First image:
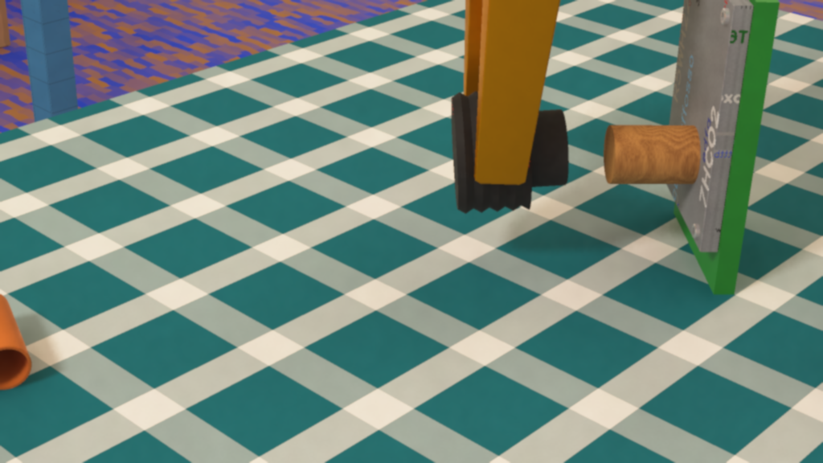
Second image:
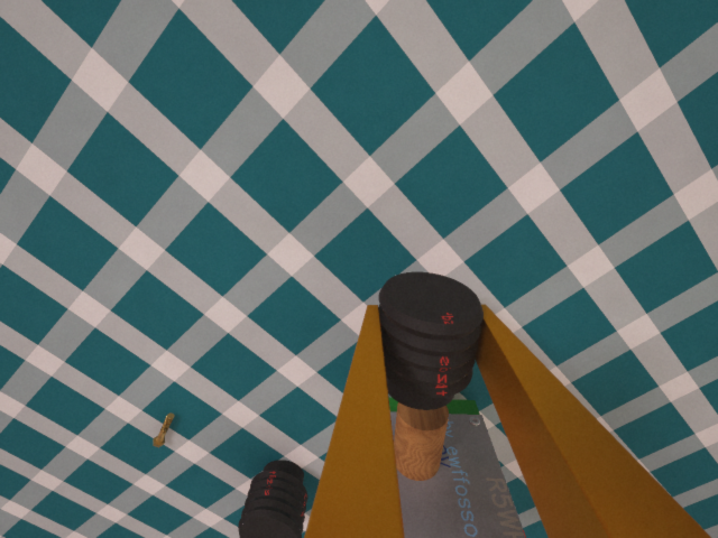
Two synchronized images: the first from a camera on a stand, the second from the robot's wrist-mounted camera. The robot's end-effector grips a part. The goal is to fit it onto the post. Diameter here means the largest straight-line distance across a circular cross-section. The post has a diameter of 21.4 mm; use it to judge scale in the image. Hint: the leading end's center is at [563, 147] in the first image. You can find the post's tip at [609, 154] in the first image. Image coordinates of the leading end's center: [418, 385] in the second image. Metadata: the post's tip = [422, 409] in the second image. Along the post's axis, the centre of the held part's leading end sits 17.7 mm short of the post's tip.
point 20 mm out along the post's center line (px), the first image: [554, 154]
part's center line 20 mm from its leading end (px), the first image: [508, 150]
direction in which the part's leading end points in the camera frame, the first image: [1.00, -0.06, 0.01]
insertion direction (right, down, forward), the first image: [1.00, 0.00, 0.05]
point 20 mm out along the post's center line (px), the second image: [427, 372]
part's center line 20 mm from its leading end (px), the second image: [424, 341]
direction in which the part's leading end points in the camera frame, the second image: [-0.04, 0.93, 0.36]
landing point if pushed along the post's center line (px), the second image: [414, 417]
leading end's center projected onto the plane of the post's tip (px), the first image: [612, 147]
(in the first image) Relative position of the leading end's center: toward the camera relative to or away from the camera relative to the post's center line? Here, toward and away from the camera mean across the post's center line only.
toward
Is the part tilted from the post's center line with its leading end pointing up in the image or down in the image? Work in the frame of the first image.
up
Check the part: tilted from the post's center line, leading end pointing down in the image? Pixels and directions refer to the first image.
no
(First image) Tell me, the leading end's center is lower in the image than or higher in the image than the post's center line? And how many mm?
3 mm higher
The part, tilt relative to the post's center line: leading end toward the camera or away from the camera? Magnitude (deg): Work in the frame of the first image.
2° toward
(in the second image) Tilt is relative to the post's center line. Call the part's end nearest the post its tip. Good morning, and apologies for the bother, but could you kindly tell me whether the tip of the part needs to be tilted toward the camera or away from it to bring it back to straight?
Away
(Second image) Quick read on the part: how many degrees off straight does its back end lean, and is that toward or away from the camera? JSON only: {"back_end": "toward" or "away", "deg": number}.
{"back_end": "away", "deg": 4}
